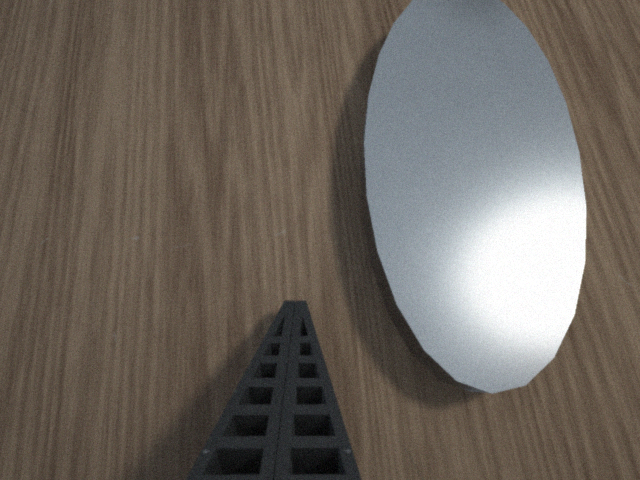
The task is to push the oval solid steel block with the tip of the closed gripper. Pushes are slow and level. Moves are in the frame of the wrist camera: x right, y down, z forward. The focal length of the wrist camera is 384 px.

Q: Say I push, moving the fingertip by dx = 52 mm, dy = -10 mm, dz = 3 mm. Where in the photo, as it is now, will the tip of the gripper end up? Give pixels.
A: (441, 281)

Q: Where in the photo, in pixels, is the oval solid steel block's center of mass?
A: (462, 160)

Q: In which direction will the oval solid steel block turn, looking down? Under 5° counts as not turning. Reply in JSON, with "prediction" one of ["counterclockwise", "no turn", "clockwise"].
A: {"prediction": "counterclockwise"}

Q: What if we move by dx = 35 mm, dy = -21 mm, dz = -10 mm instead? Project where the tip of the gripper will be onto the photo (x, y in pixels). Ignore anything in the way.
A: (401, 249)

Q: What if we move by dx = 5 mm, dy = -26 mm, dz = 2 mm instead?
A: (311, 235)
